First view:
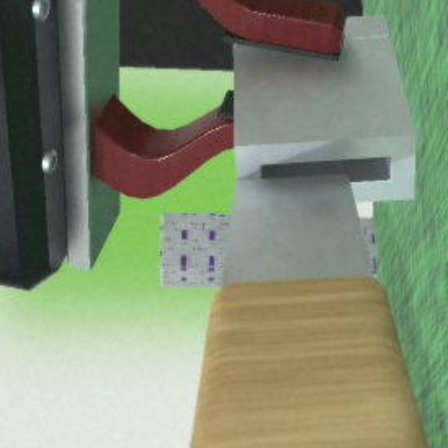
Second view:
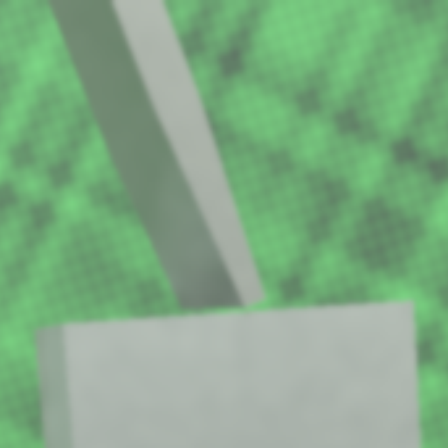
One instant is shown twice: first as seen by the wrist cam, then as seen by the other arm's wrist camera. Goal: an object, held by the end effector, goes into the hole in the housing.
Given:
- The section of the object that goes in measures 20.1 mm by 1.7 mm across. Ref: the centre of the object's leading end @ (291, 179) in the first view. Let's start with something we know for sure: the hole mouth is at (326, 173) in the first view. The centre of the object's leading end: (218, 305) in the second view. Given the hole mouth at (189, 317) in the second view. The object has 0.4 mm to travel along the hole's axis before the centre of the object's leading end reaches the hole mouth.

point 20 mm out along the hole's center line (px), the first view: (335, 240)
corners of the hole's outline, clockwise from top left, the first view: (260, 166), (391, 157), (390, 180), (262, 188)
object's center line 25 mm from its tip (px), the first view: (294, 222)
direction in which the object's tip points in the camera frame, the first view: [-0.03, -0.35, 0.94]
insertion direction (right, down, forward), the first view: [-0.06, -0.63, 0.78]
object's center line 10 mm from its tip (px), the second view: (130, 82)
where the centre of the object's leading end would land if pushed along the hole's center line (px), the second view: (219, 314)
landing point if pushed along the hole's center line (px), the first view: (291, 178)
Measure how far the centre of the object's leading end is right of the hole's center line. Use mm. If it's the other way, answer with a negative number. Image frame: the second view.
1
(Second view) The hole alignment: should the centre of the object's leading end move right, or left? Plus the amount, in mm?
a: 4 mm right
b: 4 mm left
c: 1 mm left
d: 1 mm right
c
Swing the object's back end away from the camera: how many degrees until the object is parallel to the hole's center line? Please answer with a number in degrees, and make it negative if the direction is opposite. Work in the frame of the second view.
3.4
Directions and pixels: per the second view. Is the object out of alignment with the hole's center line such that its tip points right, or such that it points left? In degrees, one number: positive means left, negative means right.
-18.1
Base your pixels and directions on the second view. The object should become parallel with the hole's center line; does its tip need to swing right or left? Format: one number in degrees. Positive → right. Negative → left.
-18.1
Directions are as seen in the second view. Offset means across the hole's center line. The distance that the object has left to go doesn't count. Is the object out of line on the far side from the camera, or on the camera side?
On the camera side, 6 mm.
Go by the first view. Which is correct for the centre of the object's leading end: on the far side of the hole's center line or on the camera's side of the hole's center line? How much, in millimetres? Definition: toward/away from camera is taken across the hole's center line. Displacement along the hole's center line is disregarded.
0 mm
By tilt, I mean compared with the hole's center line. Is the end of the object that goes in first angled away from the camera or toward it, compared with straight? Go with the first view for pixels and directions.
away
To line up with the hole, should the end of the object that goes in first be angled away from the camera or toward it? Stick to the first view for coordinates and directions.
toward
